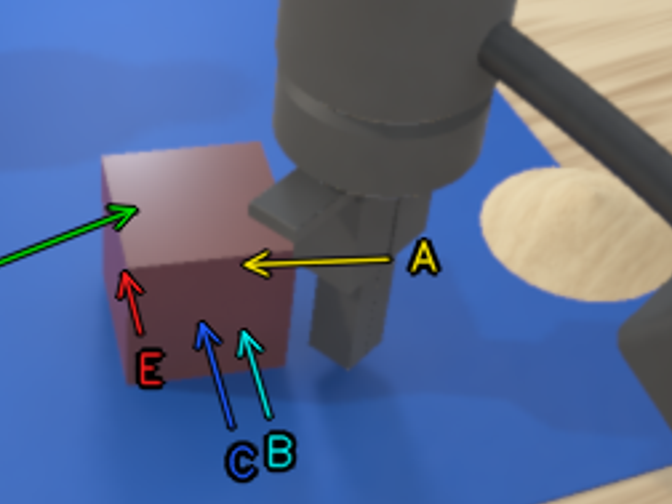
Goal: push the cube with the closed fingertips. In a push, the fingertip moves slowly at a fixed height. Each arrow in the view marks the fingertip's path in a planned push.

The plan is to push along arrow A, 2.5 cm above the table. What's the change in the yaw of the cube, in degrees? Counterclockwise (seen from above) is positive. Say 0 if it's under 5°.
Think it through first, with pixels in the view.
The push goes from (388, 259) to (245, 264).
In the view, it goes mostly left.
The center of mass is at (194, 262).
The push's line passes through the center of mass.
Pushing left, through the center of mass, slides it with almost no turn.
Answer: 0
